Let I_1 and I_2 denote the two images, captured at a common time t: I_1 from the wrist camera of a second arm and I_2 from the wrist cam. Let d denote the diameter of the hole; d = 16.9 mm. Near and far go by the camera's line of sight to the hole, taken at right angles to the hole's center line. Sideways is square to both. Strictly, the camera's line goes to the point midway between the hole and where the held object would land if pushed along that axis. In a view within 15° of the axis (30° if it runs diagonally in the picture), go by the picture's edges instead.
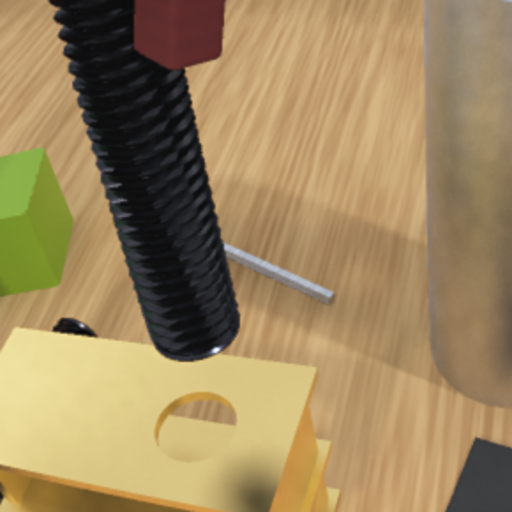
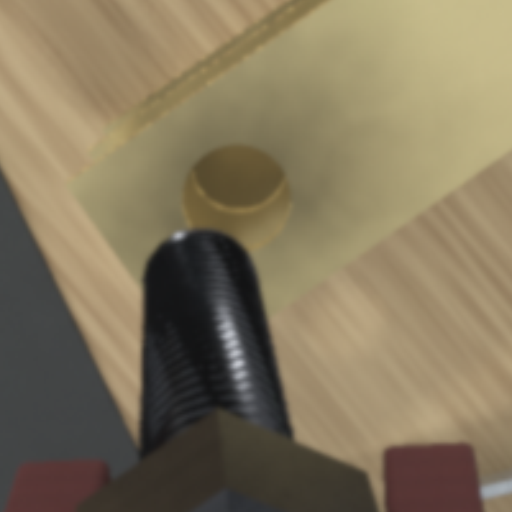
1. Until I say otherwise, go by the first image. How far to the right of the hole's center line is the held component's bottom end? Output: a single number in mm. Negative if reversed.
6.3

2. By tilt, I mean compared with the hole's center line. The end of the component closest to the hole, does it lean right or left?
It leans left.

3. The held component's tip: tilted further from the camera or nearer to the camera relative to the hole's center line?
nearer

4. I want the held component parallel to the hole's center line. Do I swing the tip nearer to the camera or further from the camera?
further

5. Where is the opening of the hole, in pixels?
(195, 426)

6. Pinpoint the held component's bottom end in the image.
(196, 332)

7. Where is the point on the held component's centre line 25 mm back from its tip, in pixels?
(163, 211)

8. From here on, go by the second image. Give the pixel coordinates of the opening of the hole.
(236, 198)

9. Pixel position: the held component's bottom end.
(200, 281)

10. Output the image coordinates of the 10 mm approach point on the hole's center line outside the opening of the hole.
(235, 213)

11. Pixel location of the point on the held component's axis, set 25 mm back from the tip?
(207, 355)

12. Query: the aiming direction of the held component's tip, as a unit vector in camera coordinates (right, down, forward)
[-0.13, -0.12, 0.98]

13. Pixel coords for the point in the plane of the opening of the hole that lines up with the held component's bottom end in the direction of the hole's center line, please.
(208, 231)

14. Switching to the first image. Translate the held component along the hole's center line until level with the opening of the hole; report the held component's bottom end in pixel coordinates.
(228, 423)
